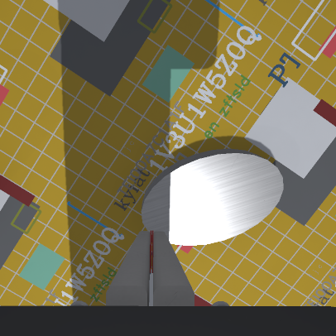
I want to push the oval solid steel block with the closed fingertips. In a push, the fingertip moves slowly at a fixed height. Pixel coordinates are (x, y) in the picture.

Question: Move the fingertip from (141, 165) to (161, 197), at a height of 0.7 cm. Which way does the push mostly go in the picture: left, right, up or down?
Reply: down

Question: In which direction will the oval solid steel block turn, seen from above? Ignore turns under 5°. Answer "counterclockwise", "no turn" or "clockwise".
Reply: counterclockwise
